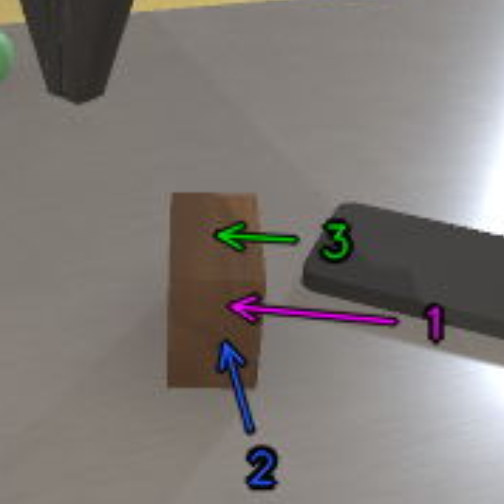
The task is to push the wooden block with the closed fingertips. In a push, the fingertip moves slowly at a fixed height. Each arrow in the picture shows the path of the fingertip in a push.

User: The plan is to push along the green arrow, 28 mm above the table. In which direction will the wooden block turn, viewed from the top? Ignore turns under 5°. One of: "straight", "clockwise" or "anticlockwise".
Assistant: anticlockwise

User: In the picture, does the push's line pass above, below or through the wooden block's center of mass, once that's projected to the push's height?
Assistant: Above it

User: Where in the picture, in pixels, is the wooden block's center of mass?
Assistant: (212, 288)
